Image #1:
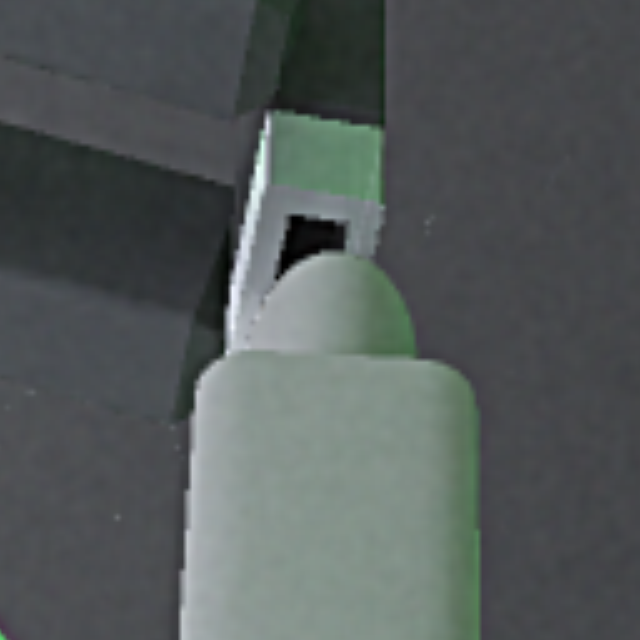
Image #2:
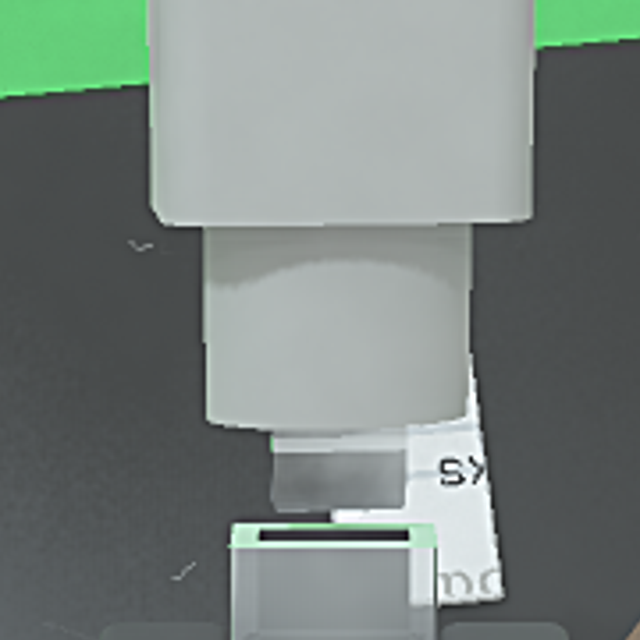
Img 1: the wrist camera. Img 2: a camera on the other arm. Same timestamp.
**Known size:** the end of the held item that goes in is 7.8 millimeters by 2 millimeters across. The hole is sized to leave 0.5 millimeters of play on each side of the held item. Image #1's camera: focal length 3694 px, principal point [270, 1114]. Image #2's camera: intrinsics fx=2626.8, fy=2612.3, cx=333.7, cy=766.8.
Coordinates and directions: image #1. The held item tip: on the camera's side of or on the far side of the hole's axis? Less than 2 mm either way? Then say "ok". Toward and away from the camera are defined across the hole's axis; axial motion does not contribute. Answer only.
ok
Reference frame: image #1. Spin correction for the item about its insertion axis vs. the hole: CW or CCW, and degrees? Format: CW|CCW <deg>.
CW 7
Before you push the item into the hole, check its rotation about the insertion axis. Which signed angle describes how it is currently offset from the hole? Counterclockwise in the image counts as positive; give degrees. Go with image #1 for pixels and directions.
+7°
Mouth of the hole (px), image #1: [303, 291]
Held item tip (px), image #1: [331, 315]
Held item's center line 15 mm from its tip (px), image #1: [326, 503]
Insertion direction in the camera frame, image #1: [0.03, -0.74, 0.67]
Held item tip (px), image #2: [337, 507]
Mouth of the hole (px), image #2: [334, 535]
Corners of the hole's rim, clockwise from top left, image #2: [258, 529], [409, 529], [410, 541], [257, 541]
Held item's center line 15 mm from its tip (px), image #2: [338, 249]
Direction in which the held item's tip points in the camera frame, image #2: [0.00, 0.95, 0.32]
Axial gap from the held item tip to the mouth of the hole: 1.3 mm
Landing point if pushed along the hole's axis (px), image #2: [337, 529]
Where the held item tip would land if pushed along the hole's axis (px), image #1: [331, 299]
